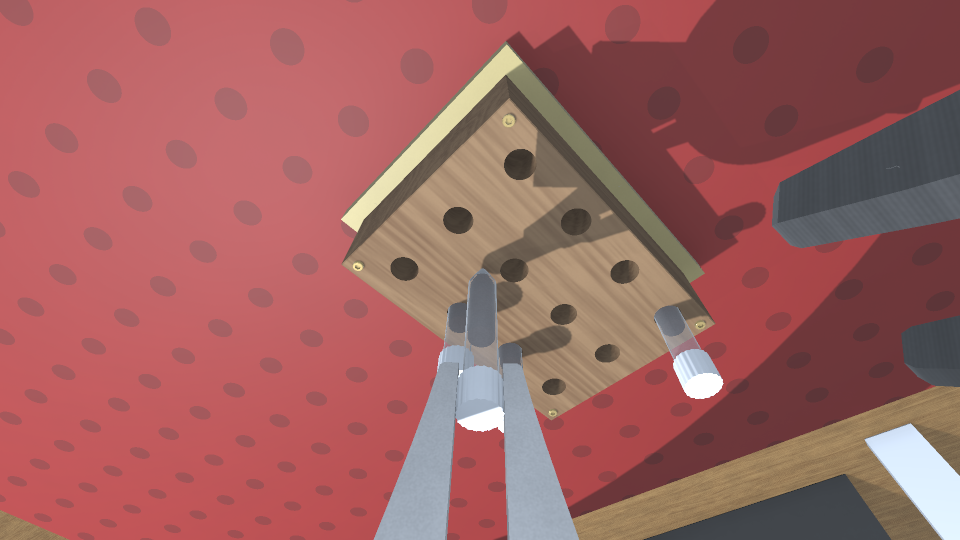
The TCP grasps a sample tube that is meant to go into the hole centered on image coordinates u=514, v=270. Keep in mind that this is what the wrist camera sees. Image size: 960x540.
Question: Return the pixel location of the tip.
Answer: (482, 271)

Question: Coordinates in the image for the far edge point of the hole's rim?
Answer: (514, 282)

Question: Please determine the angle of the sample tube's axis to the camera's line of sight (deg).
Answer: 33

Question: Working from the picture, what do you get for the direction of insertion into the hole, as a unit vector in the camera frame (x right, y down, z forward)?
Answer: [0.02, -0.55, 0.84]

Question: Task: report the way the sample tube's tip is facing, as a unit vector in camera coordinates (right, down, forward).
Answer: [0.02, -0.55, 0.84]

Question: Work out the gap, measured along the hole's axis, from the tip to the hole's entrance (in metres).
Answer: 0.0017

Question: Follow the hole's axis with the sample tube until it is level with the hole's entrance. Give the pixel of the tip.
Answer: (482, 269)

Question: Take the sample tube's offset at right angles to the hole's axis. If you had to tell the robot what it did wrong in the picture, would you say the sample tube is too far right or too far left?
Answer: I'd say it's too far left.

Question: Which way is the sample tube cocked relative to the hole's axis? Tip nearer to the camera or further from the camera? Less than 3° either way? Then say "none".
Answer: none

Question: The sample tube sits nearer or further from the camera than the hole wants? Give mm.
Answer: Nearer, 1.3 mm.
